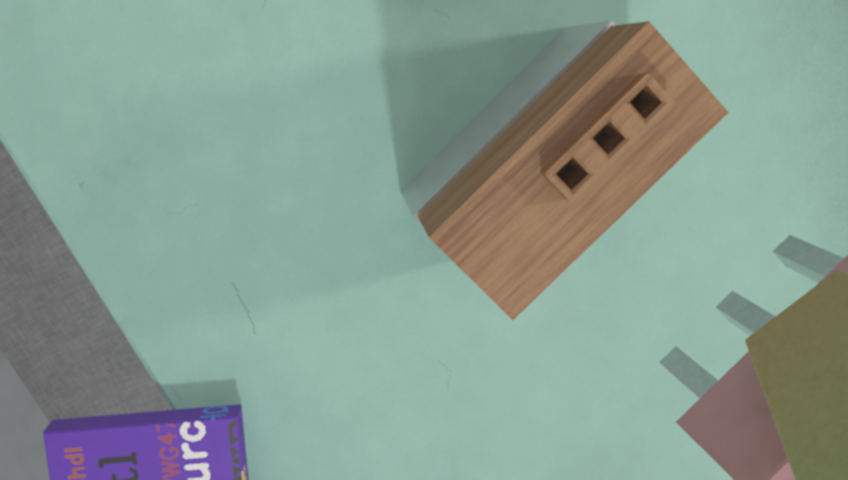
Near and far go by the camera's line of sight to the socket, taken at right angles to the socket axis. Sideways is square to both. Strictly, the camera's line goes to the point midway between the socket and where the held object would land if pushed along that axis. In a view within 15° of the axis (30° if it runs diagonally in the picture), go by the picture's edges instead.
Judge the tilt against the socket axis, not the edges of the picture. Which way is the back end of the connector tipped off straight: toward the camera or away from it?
The back end is tipped away from the camera.
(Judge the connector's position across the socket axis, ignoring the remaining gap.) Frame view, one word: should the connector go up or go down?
up
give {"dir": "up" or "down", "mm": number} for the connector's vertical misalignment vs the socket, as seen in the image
{"dir": "down", "mm": 19.1}
